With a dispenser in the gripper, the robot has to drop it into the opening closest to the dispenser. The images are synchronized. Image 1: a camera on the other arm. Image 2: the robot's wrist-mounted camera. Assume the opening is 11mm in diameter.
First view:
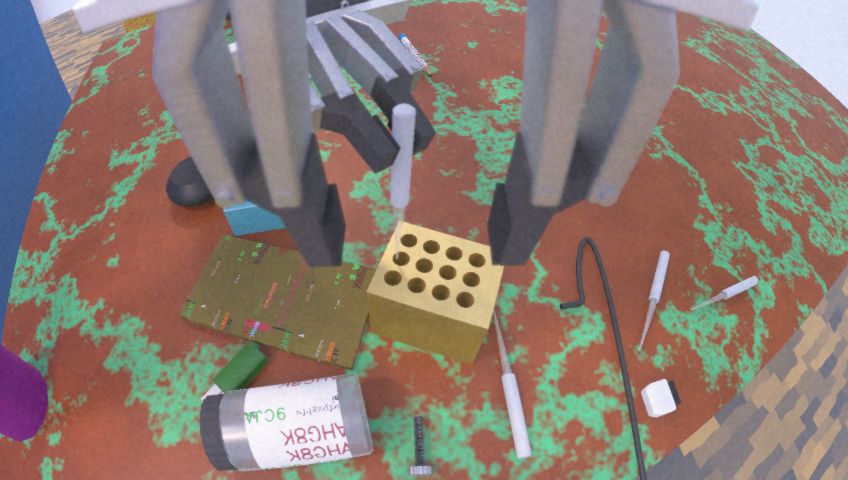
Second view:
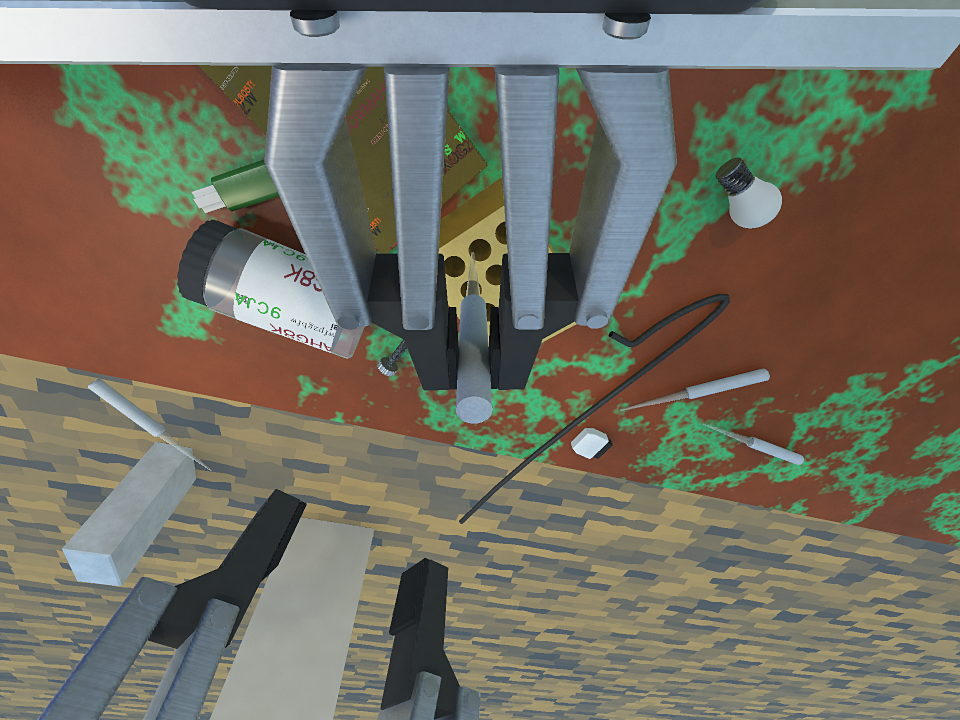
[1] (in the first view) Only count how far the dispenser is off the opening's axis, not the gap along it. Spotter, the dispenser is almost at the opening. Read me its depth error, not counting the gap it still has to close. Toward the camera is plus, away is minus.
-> +2.2 mm
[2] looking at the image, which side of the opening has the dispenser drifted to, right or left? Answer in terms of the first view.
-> left
